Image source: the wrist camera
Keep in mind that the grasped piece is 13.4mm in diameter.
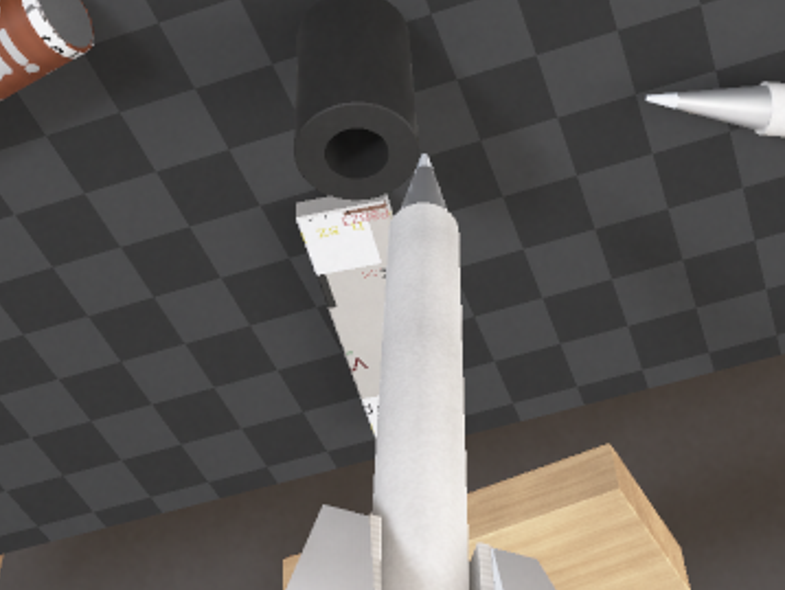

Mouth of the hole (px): [356, 153]
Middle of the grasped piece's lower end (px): [424, 156]
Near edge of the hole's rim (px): [354, 128]
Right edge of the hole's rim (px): [389, 151]
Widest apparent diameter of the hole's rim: 64 px
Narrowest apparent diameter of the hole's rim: 50 px
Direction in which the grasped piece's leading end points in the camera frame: [0.02, -0.50, 0.87]
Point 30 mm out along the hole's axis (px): [359, 248]
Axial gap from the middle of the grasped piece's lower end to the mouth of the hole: 7 mm
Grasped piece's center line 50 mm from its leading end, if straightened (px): [440, 328]
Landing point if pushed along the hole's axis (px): [422, 137]

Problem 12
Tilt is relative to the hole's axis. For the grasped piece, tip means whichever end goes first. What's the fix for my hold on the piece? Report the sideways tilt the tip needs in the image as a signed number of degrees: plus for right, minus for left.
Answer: -3°

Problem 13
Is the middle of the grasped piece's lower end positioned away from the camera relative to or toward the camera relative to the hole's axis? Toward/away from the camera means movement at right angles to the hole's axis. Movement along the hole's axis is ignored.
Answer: Toward

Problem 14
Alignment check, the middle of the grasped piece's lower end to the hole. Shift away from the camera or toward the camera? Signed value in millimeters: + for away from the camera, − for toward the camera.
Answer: 3

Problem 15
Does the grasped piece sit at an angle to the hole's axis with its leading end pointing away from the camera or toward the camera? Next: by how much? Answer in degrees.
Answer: Away, 10°

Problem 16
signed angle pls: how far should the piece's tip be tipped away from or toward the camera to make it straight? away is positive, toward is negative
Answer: -10°
